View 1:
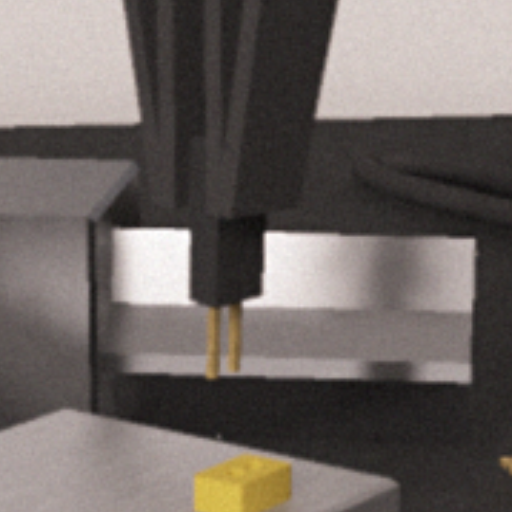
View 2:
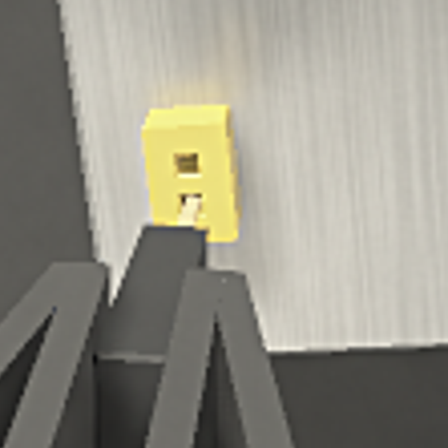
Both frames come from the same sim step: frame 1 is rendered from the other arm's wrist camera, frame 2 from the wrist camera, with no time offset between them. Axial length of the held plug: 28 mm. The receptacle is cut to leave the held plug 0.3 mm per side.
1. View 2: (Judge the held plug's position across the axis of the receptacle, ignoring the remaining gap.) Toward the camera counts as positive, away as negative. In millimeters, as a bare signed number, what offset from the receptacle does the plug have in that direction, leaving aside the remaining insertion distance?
2
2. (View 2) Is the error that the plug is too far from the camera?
No
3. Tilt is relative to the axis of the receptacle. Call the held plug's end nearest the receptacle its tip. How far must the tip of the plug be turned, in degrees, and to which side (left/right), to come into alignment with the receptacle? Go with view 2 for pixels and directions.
2 degrees, left
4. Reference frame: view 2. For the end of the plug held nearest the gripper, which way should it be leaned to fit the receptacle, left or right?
right
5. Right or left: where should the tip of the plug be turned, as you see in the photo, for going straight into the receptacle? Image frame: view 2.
left
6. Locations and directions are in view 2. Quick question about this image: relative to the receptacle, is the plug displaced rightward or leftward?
It's displaced rightward.
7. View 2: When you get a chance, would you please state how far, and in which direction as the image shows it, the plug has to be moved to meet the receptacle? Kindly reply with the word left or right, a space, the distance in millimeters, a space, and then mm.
left 1 mm
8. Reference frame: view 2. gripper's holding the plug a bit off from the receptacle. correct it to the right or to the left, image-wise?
to the left
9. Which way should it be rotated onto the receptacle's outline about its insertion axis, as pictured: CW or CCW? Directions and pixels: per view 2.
CCW
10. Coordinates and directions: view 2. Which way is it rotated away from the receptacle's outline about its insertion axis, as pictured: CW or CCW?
CW
